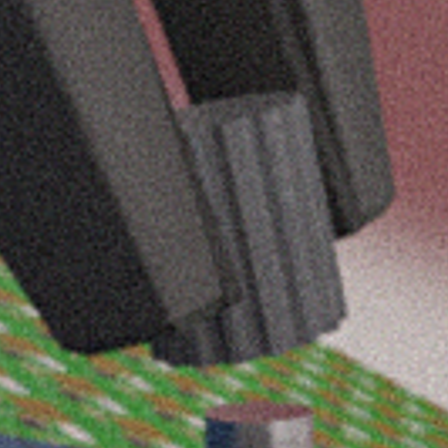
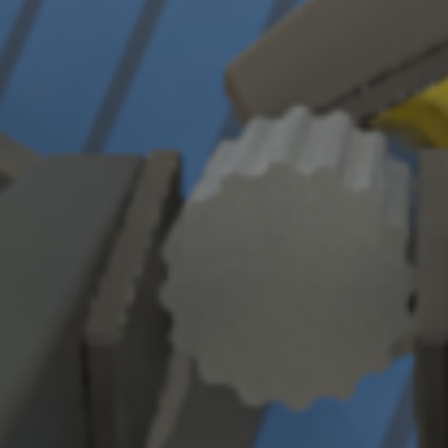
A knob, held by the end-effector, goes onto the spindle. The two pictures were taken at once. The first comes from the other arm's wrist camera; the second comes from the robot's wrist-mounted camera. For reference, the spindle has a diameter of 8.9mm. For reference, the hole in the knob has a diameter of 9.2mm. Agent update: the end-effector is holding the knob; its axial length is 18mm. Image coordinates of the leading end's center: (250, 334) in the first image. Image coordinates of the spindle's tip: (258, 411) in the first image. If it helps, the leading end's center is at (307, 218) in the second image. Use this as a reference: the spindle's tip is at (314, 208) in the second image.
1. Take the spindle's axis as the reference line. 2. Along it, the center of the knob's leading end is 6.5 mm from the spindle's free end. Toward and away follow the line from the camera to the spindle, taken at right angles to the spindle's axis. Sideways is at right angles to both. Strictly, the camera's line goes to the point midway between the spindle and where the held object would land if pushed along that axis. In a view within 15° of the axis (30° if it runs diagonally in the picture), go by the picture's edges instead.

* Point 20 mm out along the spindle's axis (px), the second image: (229, 250)
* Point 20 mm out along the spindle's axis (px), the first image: (254, 162)
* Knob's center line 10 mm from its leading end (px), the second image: (297, 255)
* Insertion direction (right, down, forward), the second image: [0.19, -0.08, 0.98]
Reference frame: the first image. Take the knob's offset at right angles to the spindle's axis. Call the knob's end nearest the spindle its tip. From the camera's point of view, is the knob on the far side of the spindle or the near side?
The near side
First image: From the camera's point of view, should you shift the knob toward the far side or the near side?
The far side
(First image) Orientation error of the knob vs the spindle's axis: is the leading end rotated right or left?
Right
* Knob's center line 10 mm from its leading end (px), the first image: (222, 212)
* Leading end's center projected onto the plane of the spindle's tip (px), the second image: (331, 205)
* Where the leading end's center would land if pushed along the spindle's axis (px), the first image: (251, 414)
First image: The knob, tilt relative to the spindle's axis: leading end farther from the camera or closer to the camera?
Farther
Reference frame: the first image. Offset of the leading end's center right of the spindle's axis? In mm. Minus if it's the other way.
-1
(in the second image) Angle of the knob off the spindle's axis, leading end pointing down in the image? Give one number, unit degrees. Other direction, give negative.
-11
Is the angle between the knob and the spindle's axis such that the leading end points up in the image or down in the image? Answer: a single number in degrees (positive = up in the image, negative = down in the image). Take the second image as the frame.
+11
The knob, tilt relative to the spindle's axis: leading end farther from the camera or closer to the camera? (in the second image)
Farther
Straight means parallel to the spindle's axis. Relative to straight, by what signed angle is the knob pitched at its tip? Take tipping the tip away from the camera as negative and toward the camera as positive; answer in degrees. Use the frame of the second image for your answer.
-8°
